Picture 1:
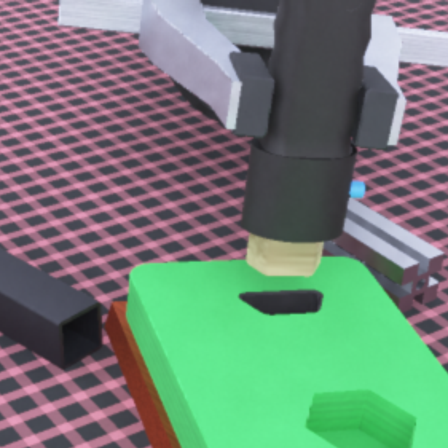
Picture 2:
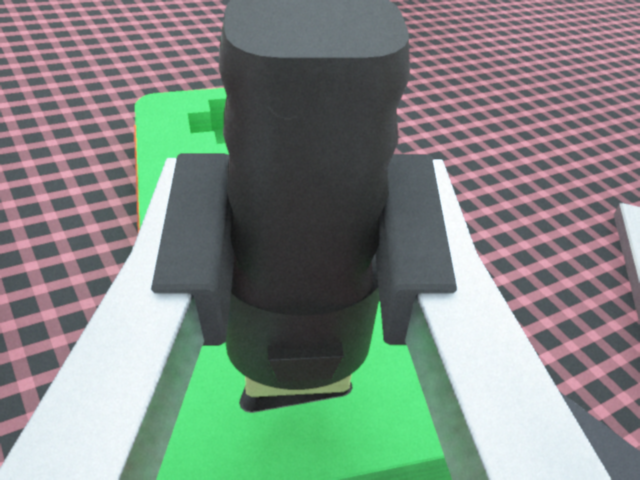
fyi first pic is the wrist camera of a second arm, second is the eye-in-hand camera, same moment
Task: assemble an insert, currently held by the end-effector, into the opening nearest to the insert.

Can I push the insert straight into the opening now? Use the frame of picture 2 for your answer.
No. Swing the insert's rear end 4° farther from the camera, pivoting on its tip. Roll it 8° counterclockwise, as seen from its rear end. Shift the insert 4.2 mm farther from the camera. Then guide it straight in.
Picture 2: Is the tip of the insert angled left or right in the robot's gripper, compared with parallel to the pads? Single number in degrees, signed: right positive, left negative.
-2
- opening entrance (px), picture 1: [285, 302]
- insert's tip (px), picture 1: [285, 269]
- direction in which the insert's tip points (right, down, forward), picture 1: [-0.08, 0.83, 0.55]
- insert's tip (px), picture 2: [296, 376]
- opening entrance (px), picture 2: [293, 380]
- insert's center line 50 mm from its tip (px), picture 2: [307, 183]
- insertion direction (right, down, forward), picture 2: [-0.04, 0.73, 0.68]
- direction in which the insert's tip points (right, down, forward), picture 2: [-0.06, 0.68, 0.73]
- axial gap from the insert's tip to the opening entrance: 7.3 mm
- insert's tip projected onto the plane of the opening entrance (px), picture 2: [296, 398]
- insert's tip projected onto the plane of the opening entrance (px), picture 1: [280, 293]
